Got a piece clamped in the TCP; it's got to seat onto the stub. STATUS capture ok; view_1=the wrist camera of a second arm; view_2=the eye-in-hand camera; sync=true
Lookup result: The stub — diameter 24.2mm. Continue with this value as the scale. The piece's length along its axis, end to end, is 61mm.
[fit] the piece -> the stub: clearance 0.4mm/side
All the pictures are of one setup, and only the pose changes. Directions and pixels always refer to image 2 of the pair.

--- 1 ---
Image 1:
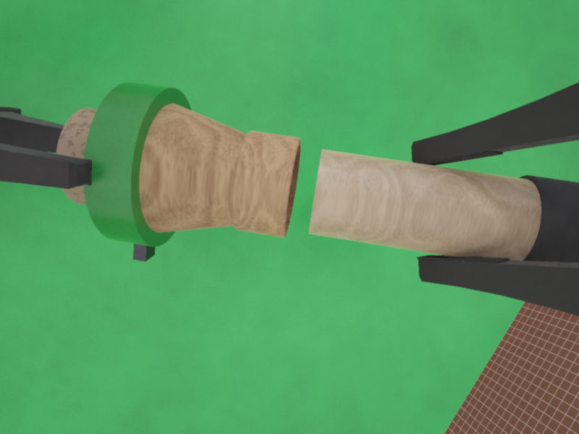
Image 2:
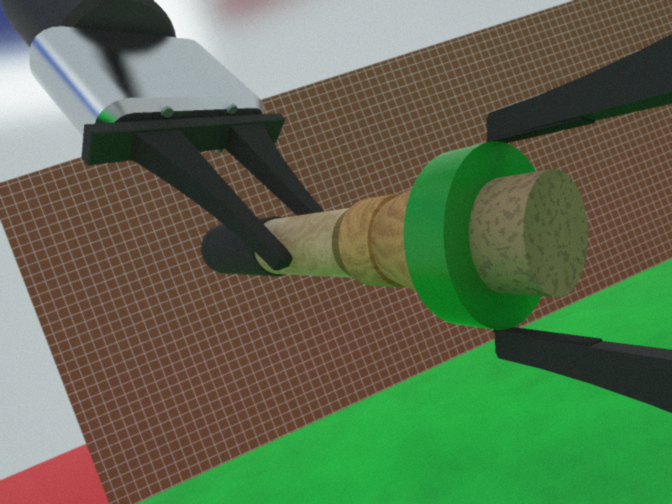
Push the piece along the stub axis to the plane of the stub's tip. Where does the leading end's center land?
[360, 242]
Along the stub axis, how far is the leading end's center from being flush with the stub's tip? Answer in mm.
6.4 mm

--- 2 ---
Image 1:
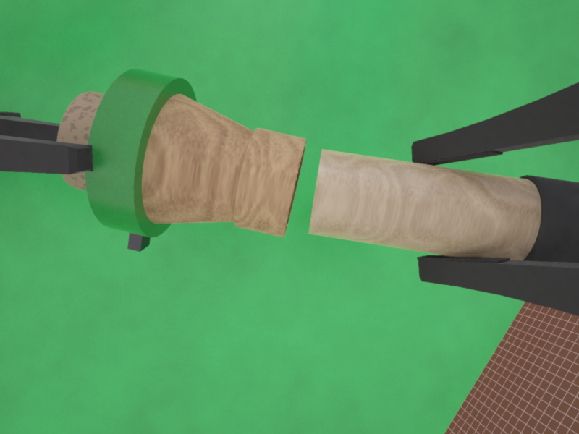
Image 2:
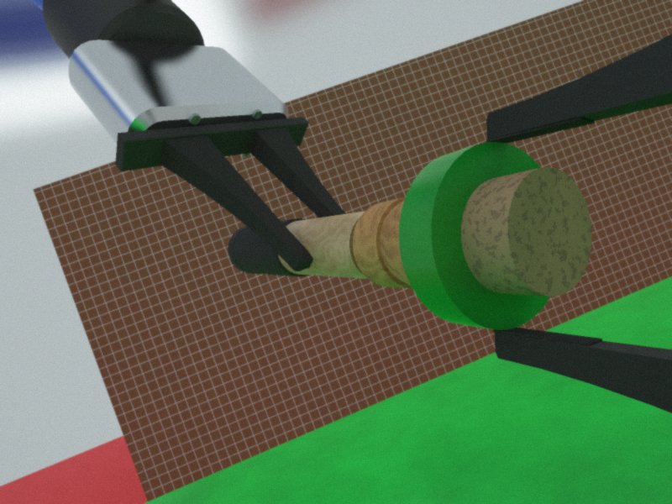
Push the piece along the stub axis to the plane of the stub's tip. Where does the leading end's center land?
[377, 244]
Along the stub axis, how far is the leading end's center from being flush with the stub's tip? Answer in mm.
5.8 mm

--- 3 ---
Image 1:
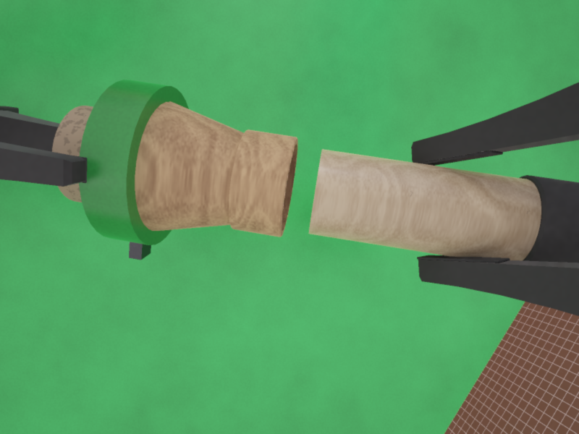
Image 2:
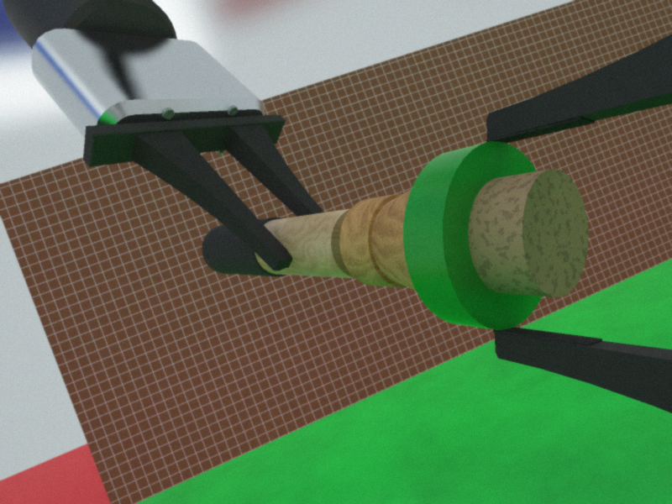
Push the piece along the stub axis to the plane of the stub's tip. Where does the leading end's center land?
[359, 242]
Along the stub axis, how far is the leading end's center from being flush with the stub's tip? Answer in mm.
7.4 mm

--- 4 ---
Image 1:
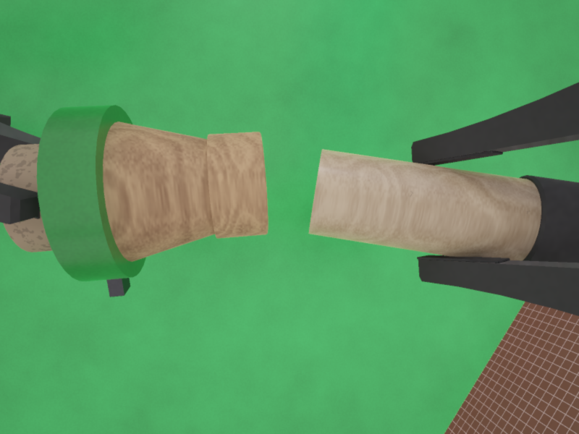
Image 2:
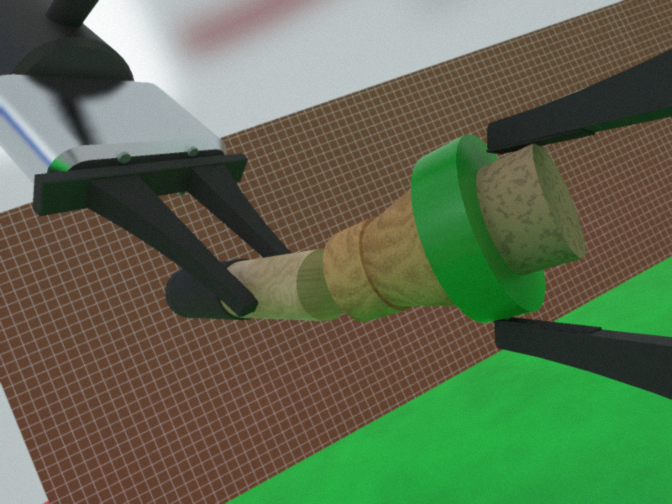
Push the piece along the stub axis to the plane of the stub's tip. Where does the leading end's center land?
[324, 278]
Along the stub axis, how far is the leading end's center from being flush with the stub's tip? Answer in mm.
14.7 mm
